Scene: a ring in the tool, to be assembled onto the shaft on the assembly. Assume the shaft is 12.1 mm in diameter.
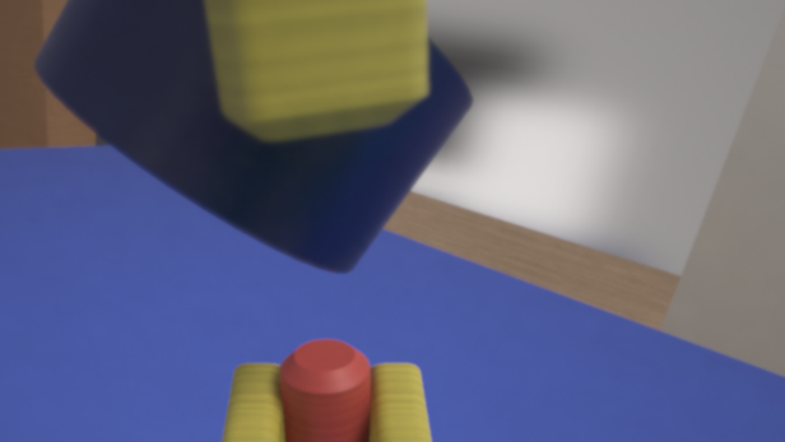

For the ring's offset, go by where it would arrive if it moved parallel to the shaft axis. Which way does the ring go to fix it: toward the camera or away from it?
Away from the camera, 2.3 mm.
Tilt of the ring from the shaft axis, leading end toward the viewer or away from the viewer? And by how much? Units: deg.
Toward, 7°
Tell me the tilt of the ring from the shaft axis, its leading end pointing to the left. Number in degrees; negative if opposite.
38
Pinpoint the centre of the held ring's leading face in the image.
(208,169)
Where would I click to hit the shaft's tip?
(324,354)
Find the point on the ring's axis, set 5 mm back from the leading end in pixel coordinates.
(233,130)
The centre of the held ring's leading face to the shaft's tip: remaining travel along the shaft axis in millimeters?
26.3 mm
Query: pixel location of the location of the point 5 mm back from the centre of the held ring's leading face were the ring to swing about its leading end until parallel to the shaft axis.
(203,122)
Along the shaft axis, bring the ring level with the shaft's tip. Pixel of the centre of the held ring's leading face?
(232,372)
